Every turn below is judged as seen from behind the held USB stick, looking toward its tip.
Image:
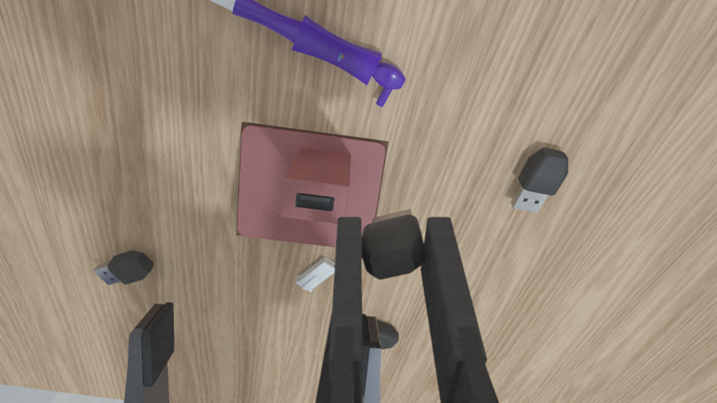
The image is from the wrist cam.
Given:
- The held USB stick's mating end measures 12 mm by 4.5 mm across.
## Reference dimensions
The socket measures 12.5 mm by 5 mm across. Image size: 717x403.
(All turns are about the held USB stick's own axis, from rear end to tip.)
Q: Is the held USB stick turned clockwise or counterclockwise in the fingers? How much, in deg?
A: counterclockwise, 17°
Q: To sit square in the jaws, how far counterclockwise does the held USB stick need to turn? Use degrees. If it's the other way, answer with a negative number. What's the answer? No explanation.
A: -17
